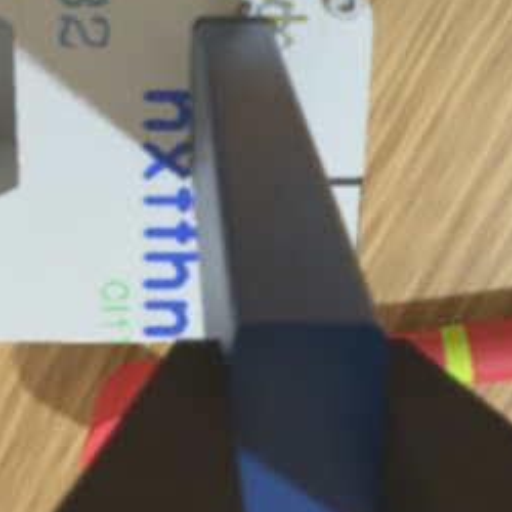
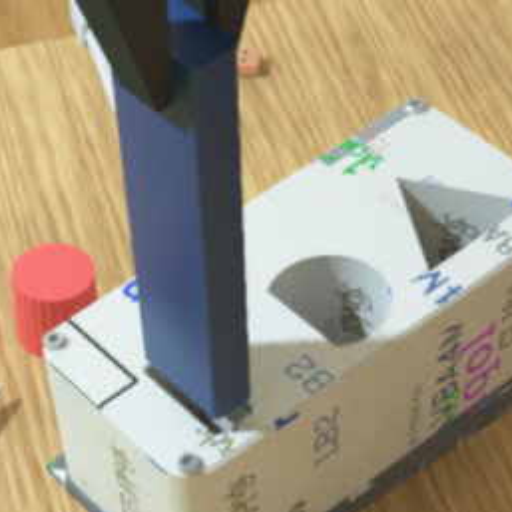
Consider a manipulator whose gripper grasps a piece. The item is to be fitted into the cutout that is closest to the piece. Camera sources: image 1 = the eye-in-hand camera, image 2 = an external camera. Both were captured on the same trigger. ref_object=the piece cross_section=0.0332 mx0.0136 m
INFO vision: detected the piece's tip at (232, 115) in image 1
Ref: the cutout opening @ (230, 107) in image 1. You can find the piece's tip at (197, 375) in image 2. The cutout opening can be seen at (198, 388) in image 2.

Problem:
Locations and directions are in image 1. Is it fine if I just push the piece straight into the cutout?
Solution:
Yes. It's lined up and straight, so push it straight in.
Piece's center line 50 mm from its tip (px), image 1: (251, 218)
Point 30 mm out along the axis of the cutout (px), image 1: (242, 160)
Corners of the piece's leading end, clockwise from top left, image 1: (195, 23), (274, 23), (267, 203), (193, 203)
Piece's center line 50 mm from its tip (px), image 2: (186, 245)
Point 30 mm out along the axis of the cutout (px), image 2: (191, 315)
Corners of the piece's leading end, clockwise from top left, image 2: (141, 355), (178, 331), (254, 396), (216, 421)
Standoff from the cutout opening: 6 mm
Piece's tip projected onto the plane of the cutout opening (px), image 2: (198, 388)
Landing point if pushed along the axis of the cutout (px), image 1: (231, 107)
